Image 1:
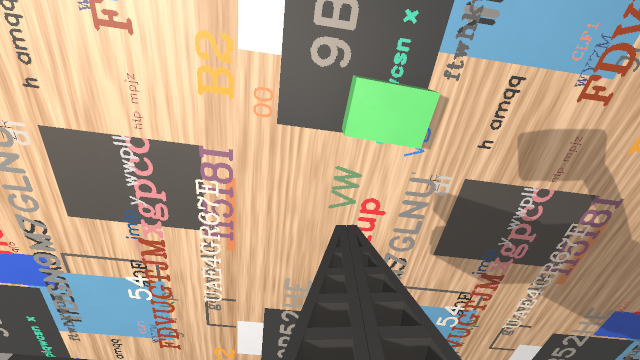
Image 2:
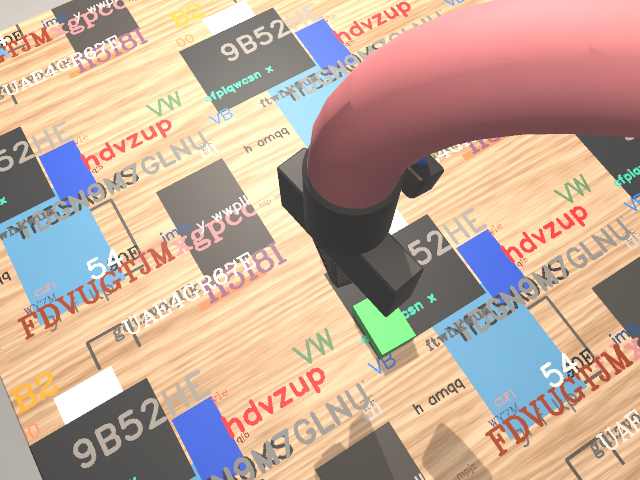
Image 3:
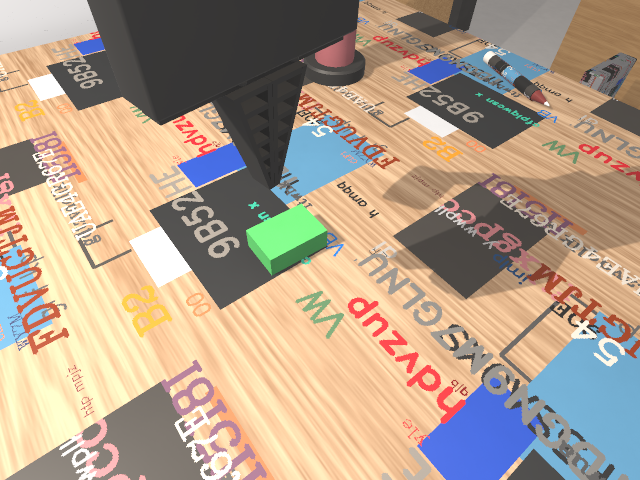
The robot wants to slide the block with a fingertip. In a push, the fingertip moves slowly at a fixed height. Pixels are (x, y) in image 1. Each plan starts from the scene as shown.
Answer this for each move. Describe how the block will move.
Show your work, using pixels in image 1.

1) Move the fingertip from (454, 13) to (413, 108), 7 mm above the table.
Center of mass: (387, 112)
Looking along the push, its line passes 20 mm left of the center of mass.
Pushing on the left turns it clockwise.
Answer: It slides, and turns clockwise by about 30° (seen from above).

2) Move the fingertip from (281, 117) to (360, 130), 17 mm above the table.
Center of mass: (387, 112)
Looking along the push, its line passes 16 mm right of the center of mass.
Pushing on the right turns it counterclockwise.
Answer: It slides, and turns counterclockwise by about 15° (seen from above).

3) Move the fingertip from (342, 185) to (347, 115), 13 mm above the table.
Center of mass: (387, 112)
Looking along the push, its line passes 30 mm left of the center of mass.
Pushing on the left turns it clockwise.
Answer: It slides, and turns clockwise by about 30° (seen from above).

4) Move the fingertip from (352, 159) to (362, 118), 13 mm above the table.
Center of mass: (387, 112)
Looking along the push, its line passes 18 mm left of the center of mass.
Pushing on the left turns it clockwise.
Answer: It slides, and turns clockwise by about 25° (seen from above).

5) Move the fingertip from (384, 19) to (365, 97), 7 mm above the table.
Center of mass: (387, 112)
Looking along the push, its line passes 19 mm right of the center of mass.
Pushing on the right turns it counterclockwise.
Answer: It slides, and turns counterclockwise by about 30° (seen from above).

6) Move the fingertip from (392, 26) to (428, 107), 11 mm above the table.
Center of mass: (387, 112)
Looking along the push, its line passes 28 mm left of the center of mass.
Pushing on the left turns it clockwise.
Answer: It slides, and turns clockwise by about 30° (seen from above).
